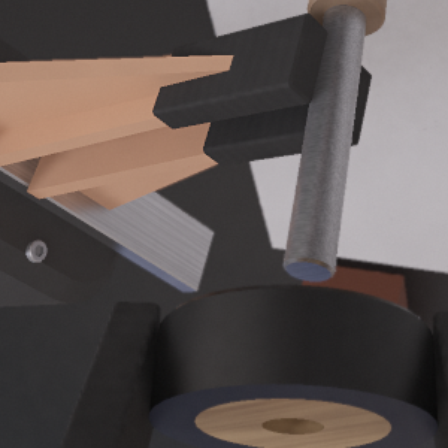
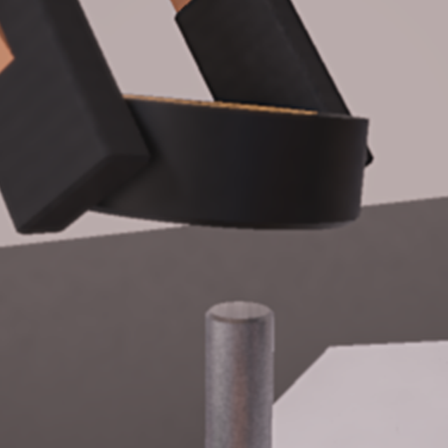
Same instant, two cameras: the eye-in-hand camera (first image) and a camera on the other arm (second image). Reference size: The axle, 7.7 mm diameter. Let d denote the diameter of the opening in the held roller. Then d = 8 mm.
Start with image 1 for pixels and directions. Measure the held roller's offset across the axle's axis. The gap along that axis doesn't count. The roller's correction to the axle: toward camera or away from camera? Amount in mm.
Away from camera, 5.8 mm.
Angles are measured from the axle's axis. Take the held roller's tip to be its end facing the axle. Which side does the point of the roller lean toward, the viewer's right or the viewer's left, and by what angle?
The viewer's left, 6.6°
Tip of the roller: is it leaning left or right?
Left.
